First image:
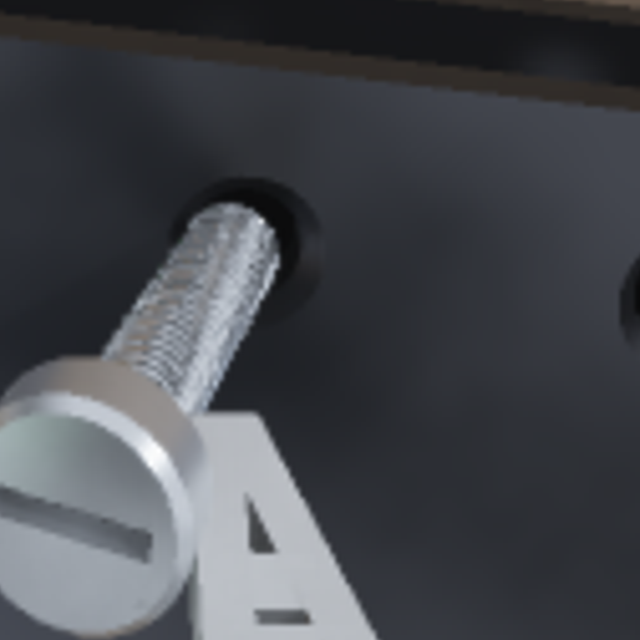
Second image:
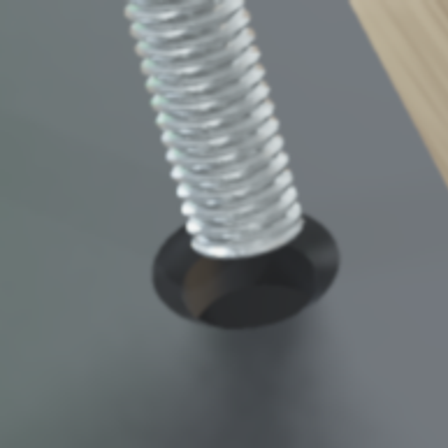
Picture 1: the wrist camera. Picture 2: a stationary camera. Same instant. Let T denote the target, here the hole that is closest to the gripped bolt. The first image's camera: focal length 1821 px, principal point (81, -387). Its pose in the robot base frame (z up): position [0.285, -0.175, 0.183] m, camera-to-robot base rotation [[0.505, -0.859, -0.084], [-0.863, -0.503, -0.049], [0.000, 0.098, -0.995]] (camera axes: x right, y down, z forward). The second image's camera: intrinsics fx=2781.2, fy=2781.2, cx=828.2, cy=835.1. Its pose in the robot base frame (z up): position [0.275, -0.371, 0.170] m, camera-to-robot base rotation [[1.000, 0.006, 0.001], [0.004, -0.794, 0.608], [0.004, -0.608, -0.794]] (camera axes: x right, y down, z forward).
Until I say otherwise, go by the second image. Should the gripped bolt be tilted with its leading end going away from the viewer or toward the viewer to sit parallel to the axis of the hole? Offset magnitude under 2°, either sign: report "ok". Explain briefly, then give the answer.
Leading end at (249, 235)
10 mm back along its center line: (211, 99)
If it were straight, that would be at (225, 120)
The difference has a component of 28.9 px away from the viewer
At about 9.26 px/mm, that's 28.9 / 9.26 = 3.1 mm
Its back end leans asin(3.1 / 10) = 18° that way, so its leading end points toward the viewer
Final answer: Away
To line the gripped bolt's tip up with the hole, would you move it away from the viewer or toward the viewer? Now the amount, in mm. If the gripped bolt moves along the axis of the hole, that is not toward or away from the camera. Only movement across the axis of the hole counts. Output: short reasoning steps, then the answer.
The second image: leading end at (249, 235), hole at (245, 265)
The first image: leading end at (232, 248), hole at (246, 253)
Let g be the gap along the axis, d the offset away from the second image's camera, and s the offset to the right in the second image
s ≈ 0.7 mm
In the second image it looks 2.0 mm out along the axis: 0.77 g + 0.64 d = 2.0
In the first image it looks -1.0 mm across the axis (right is positive): -0.89 d + 0.45 s = -1.0
Solving: g = 1.4 mm, d = 1.5 mm
Final answer: Toward, 1.5 mm
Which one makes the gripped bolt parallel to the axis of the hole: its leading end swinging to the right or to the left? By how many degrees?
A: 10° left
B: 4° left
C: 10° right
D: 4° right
B
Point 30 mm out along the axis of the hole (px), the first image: (287, 456)
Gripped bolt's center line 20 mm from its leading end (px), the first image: (165, 361)
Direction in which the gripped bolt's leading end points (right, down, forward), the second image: [0.14, 0.80, 0.58]
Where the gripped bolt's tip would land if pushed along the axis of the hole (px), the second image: (252, 250)
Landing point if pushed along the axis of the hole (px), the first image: (231, 241)
